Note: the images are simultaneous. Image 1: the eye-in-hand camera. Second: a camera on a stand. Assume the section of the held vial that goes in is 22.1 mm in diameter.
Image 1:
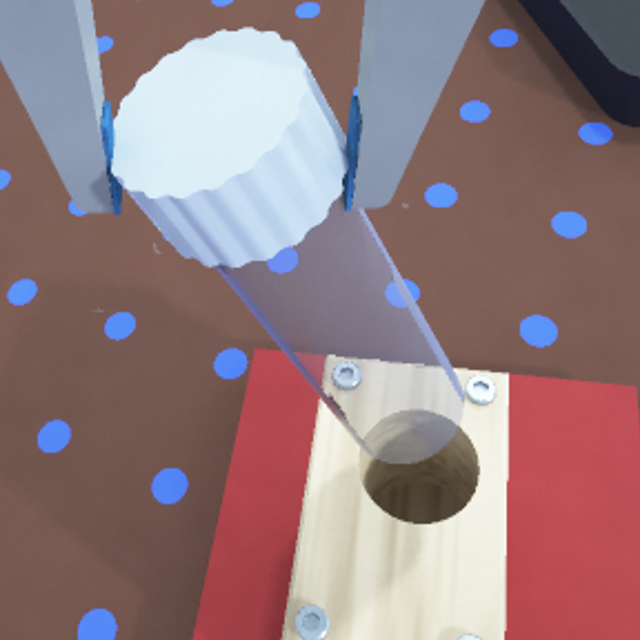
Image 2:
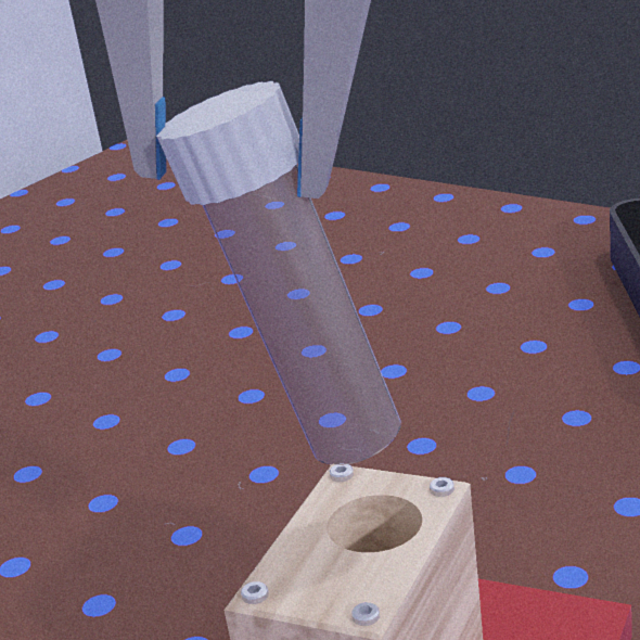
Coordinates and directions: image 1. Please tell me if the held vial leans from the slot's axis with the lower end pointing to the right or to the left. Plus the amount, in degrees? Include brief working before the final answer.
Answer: Lower end at [404, 406]
50 mm back along its center line: [304, 258]
If it were straight, that would be at [386, 241]
The difference has a component of 82.9 px to the left
At about 6.9 px/mm, that's 82.9 / 6.9 = 12.0 mm
Its tail end leans asin(12.0 / 50) = 14° that way, so its lower end points to the right
Final answer: right, 14 degrees

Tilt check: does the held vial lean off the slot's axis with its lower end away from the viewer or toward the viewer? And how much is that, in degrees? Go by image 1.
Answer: away, 1 degree
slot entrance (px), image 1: [417, 464]
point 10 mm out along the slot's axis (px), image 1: [415, 441]
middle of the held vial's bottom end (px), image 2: [358, 440]
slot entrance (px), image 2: [374, 522]
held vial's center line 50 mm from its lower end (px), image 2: [279, 255]
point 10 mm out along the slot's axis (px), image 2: [370, 489]
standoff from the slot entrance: 24.1 mm
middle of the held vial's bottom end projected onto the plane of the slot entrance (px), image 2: [369, 522]
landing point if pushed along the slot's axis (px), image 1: [411, 464]

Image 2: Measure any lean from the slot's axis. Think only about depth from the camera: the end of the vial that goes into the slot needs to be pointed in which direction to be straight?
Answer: Away from the camera

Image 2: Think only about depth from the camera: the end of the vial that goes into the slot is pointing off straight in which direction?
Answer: Toward the camera
